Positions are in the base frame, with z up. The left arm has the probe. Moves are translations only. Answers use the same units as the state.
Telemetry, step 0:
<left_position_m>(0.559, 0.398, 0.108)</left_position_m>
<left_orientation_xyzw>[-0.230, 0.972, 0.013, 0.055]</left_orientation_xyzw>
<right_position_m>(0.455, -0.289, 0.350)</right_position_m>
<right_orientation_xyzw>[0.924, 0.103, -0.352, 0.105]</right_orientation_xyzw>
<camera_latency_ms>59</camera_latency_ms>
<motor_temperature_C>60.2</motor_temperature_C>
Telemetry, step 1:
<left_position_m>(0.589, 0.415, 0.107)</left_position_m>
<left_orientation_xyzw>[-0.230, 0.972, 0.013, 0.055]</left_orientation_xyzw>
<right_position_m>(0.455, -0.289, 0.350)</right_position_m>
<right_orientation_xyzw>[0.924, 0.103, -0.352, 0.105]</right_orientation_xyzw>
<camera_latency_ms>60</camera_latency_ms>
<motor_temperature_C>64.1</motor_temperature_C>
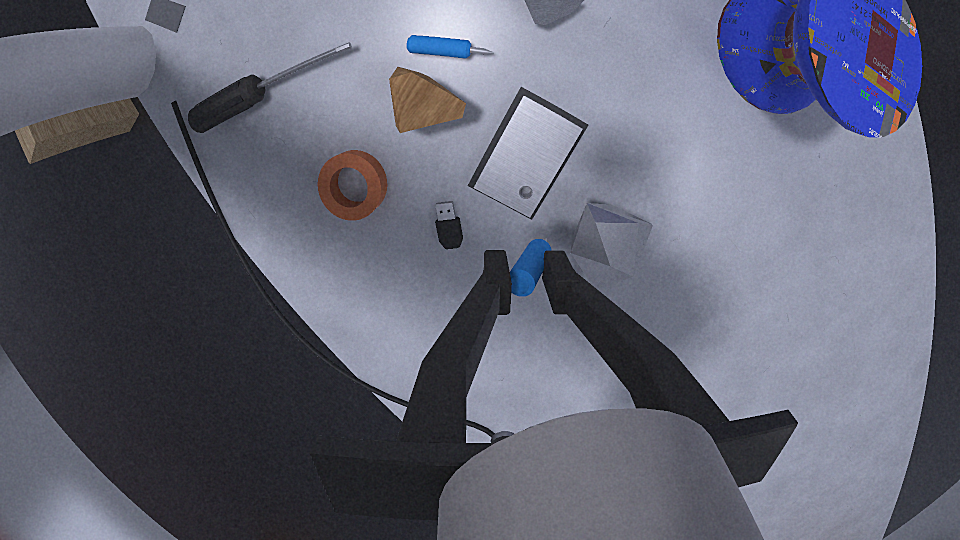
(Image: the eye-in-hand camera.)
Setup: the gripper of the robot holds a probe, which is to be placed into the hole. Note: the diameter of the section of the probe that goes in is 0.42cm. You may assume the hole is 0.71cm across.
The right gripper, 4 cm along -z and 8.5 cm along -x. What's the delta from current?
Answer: (-0.085, 0.000, -0.040)
